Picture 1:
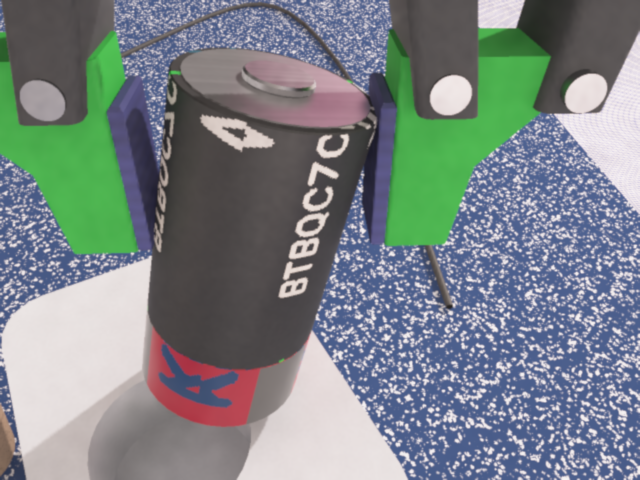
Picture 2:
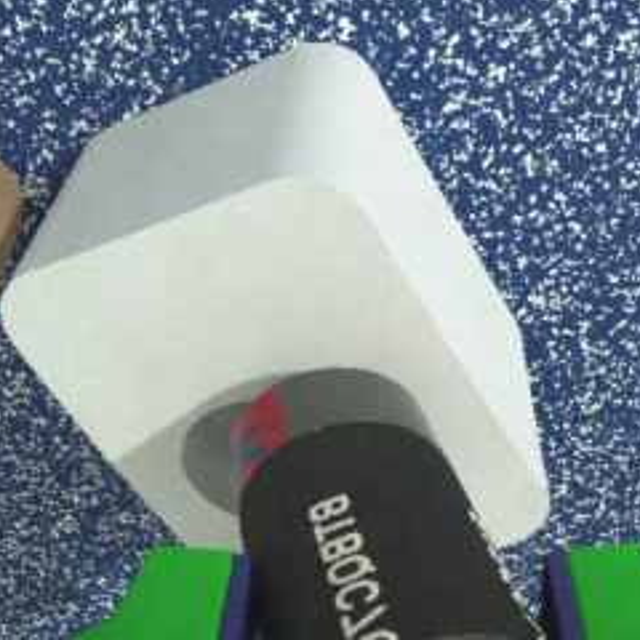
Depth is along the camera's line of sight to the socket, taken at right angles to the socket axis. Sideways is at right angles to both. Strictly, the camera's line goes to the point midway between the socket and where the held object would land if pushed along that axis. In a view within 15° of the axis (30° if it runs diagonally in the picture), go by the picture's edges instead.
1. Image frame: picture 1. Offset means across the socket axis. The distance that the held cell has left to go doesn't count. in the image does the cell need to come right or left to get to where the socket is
left
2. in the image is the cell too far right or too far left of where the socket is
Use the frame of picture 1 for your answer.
too far right
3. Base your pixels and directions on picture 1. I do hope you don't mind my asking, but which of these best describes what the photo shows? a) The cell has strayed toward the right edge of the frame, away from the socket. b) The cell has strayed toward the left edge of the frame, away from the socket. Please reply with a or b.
a
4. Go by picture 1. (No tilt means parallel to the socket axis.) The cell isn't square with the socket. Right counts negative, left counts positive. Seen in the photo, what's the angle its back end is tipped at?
-16°
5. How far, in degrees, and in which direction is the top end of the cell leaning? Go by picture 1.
16° to the right
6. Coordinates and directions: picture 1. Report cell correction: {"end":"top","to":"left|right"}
{"end":"top","to":"left"}
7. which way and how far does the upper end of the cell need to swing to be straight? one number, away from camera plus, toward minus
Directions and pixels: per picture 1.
-5°
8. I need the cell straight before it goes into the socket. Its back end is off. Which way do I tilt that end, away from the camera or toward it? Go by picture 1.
Toward the camera.
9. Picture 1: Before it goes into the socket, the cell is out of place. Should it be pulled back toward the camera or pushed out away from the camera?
Pulled back
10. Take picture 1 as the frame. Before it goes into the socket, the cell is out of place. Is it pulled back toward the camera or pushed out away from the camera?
Pushed out
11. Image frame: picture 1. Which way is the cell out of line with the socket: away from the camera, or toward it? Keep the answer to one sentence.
It is out of line away from the camera.
